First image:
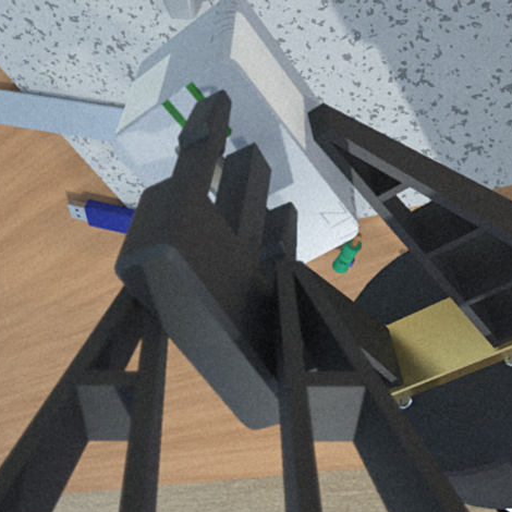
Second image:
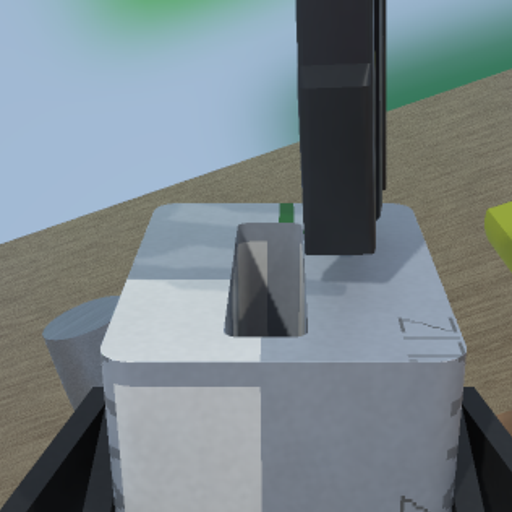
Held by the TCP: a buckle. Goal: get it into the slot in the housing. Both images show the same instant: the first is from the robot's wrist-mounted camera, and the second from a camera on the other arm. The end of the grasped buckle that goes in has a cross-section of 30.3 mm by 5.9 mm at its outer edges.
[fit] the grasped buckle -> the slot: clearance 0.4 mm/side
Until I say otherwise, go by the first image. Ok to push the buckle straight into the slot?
Not yet. Swing the buckle's tail end 4 degrees to the right, pivoting on its tip. Twist it 7 degrees anticlockwise, as seen from its tail end. Move the buckle 1.4 mm to the left and 10.3 mm further from the camera. Then slide it straight in.

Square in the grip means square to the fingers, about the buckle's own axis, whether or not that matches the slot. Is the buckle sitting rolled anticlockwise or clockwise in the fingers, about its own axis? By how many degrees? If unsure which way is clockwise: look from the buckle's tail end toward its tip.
anticlockwise, 31 degrees
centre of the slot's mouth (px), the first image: (238, 199)
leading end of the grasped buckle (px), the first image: (249, 161)
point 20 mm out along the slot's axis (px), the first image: (233, 267)
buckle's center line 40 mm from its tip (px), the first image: (219, 317)
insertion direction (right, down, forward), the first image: [0.06, -0.69, 0.72]
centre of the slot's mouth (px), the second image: (268, 271)
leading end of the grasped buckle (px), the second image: (350, 215)
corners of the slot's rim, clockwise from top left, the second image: (238, 222), (302, 222), (308, 337), (222, 337)
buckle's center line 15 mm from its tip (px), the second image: (347, 45)
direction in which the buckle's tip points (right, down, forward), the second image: [0.05, 0.89, 0.45]
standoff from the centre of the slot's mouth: 3.2 mm
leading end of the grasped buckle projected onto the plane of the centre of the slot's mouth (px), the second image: (349, 248)
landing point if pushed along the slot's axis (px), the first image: (249, 151)

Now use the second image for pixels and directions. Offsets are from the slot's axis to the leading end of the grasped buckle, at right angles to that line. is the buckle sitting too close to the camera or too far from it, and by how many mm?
too far from the camera, 7.1 mm
